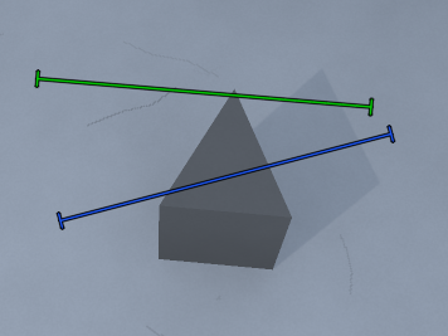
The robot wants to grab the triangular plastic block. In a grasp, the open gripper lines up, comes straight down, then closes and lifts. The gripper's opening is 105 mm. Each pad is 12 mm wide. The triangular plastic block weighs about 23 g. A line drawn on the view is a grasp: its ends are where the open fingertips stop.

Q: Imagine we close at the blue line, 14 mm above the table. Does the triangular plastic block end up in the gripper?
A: Yes.
